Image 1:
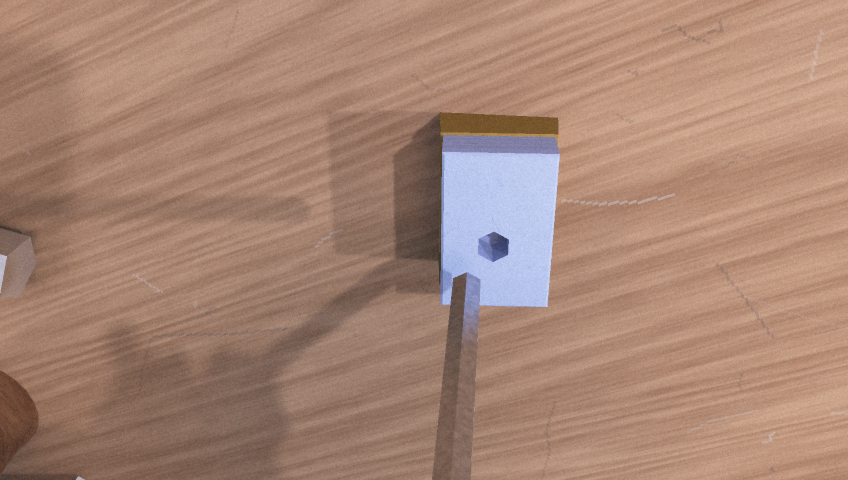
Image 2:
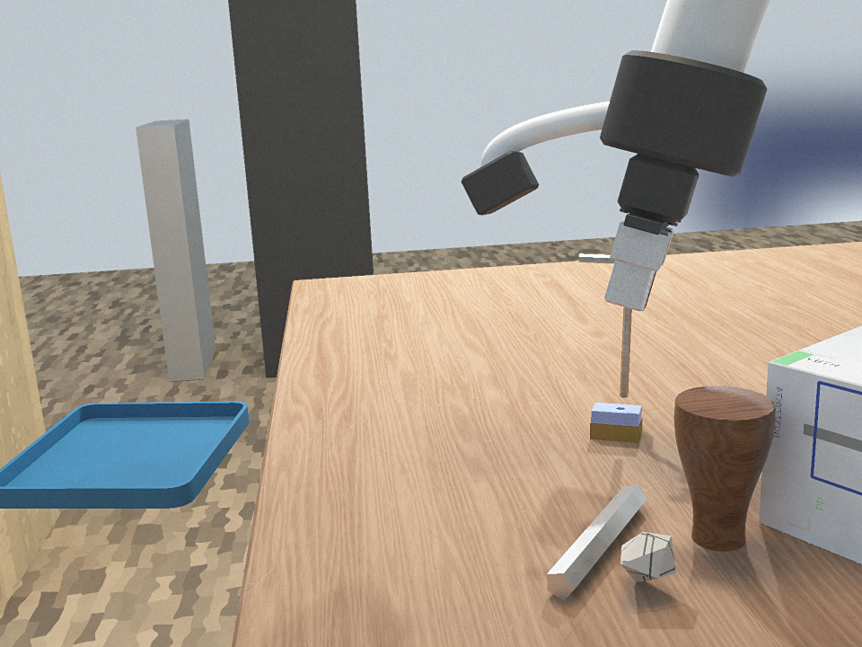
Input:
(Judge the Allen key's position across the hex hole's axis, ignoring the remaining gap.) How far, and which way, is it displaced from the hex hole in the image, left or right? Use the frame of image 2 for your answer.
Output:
1.6 mm right

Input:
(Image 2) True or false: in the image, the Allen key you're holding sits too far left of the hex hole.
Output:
False

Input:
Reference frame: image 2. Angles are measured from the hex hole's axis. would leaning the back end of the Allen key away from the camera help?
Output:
yes

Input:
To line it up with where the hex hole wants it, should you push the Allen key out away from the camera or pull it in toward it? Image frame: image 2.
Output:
Push out
